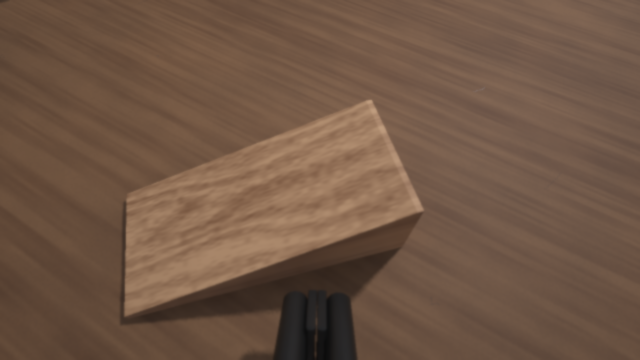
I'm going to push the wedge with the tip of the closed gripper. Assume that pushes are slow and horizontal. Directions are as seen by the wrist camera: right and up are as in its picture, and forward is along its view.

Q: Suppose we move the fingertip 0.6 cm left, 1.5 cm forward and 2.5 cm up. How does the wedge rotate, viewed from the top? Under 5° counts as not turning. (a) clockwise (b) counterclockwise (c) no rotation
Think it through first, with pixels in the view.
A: The push goes from (316, 315) to (299, 221).
In the view, it goes mostly up.
The center of mass is at (294, 201). Projected to the push's height, it's at (293, 196).
The push's line passes through the center of mass.
Pushing up, through the center of mass, slides it with almost no turn.
Answer: c
